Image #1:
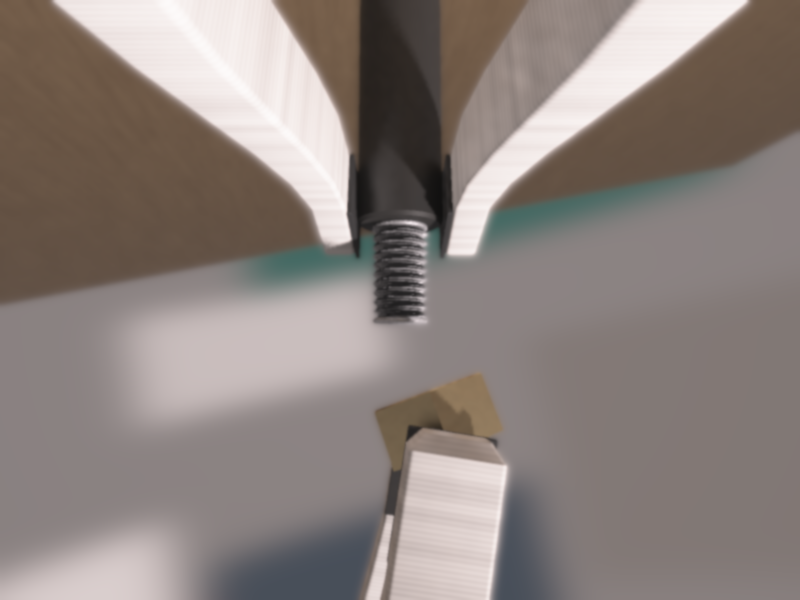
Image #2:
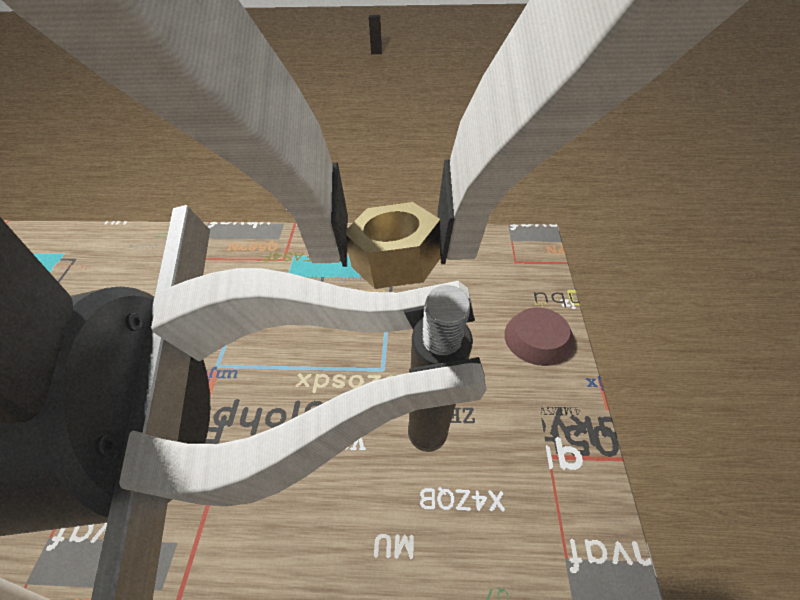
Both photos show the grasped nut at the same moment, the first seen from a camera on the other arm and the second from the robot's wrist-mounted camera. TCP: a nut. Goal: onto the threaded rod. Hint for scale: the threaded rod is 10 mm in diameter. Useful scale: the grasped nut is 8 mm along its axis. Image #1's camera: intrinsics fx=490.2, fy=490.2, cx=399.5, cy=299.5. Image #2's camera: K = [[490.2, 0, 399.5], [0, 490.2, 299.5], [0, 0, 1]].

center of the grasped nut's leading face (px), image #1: (426, 391)
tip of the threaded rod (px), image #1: (400, 323)
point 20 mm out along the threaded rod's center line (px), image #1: (400, 442)
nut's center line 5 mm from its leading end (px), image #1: (438, 424)
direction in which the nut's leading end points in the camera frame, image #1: [-0.34, -0.92, 0.20]
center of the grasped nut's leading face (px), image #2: (397, 262)
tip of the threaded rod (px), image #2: (447, 302)
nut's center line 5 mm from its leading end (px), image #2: (393, 241)
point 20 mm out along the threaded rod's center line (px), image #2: (456, 247)
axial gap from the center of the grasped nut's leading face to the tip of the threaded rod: 11 mm
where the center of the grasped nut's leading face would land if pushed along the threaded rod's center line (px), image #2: (397, 290)
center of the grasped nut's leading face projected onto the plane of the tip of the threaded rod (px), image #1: (425, 318)
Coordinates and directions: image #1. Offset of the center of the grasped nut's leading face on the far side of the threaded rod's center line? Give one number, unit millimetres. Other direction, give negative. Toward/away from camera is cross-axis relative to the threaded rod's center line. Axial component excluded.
-10
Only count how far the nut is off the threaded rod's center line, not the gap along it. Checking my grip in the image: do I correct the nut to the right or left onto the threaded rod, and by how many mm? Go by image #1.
Left, 4 mm
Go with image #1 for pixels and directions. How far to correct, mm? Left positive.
4 mm
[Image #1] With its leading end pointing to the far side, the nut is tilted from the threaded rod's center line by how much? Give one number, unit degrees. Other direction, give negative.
5.4
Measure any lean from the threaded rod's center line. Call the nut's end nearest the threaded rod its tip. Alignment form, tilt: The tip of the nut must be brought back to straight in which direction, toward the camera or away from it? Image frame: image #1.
The tip must be brought back 5.4° toward the camera.
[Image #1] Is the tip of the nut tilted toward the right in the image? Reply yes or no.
no
